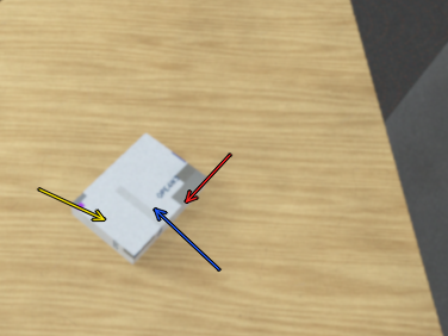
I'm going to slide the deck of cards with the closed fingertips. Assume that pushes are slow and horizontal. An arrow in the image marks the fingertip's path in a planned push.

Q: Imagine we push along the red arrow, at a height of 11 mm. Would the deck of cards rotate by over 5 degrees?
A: Yes.
